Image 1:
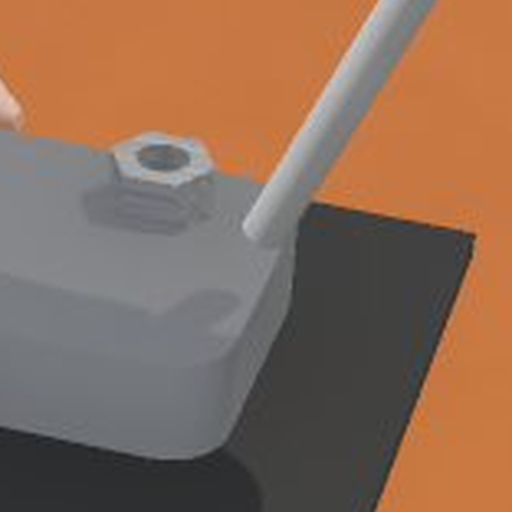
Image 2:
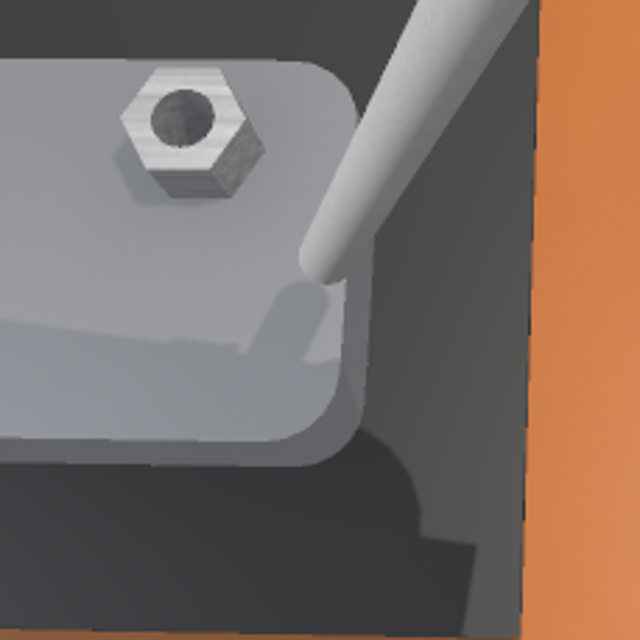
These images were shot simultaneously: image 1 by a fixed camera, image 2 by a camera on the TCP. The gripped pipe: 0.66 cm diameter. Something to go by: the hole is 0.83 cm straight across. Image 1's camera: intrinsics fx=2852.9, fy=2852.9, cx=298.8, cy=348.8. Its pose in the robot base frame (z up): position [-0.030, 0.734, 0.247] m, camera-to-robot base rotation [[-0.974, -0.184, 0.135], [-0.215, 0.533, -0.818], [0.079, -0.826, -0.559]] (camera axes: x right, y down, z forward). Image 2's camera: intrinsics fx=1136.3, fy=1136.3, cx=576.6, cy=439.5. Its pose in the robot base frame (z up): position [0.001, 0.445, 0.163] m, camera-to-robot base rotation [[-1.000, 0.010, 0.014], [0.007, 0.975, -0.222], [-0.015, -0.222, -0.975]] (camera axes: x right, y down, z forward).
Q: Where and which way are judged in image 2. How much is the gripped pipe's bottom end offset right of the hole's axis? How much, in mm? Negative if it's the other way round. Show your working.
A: Tip at (326, 258), hole at (182, 118)
Gap along the axis ≈ 3.1 mm
Pushed straight in, it lands at (331, 267)
Its miss has a component of 159.2 px right
Scale that way ≈ 7.82 px/mm
Offset = 159.2 / 7.82 = 20.4 mm
Answer: 20.4

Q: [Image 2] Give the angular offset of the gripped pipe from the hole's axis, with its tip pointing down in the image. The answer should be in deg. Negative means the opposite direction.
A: -4

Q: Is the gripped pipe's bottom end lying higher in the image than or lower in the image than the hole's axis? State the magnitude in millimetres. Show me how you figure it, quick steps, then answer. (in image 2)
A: Tip at (326, 258), hole at (182, 118)
Gap along the axis ≈ 3.1 mm
Pushed straight in, it lands at (331, 267)
Its miss has a component of 151.1 px down in the image
Scale that way ≈ 7.3 px/mm
Offset = 151.1 / 7.3 = 20.7 mm
Answer: lower, 20.7 mm

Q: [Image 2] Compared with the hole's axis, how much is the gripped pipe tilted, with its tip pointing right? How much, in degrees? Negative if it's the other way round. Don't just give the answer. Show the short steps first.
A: Tip at (326, 258)
50 mm back along its center line: (425, 83)
If it were straight, that would be at (180, 20)
The difference has a component of 234.6 px right
At about 12.34 px/mm, that's 234.6 / 12.34 = 19.0 mm
Its top leans asin(19.0 / 50) = 22° that way, so its tip points left
Answer: -22
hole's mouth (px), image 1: (163, 157)
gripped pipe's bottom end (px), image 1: (263, 233)
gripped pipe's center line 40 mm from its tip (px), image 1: (388, 30)
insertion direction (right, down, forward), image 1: [-0.08, 0.83, 0.56]
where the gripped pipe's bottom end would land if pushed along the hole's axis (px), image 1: (262, 251)
